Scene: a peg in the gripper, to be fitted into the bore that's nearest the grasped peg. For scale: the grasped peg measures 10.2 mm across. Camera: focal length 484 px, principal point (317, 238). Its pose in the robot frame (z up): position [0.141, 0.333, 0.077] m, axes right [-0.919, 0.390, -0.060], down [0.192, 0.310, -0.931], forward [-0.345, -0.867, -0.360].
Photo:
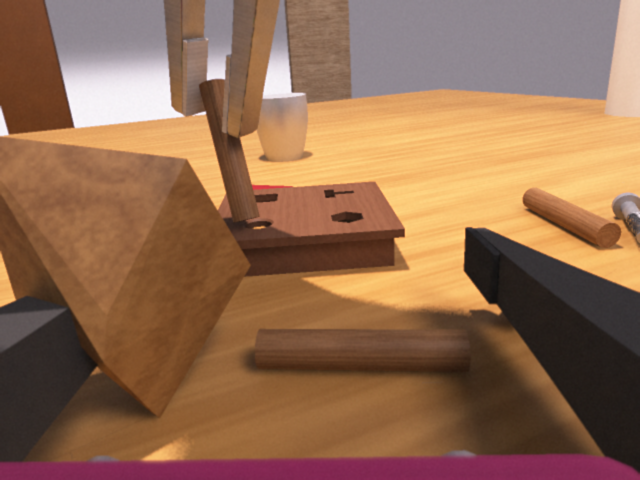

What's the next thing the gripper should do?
Swing the peg's upper end 8 deg right and 20 deg to the near side, pivoting on its bottom. Shift the peg 4 mm right and 4 mm to the far side. Then guide it straight in.
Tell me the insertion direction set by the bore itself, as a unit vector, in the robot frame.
[0.00, 0.00, -1.00]
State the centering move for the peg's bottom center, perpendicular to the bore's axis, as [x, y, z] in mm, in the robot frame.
[-5.1, -3.2, 0.0]
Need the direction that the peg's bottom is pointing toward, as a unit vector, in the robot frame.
[-0.05, 0.36, -0.93]
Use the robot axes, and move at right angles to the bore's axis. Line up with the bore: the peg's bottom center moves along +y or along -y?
-y
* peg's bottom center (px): (246, 219)
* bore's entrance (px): (258, 223)
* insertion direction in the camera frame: [0.06, 0.93, 0.36]
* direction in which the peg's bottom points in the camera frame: [0.24, 0.97, 0.04]
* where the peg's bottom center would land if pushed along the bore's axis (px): (247, 228)
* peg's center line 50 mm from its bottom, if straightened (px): (230, 81)
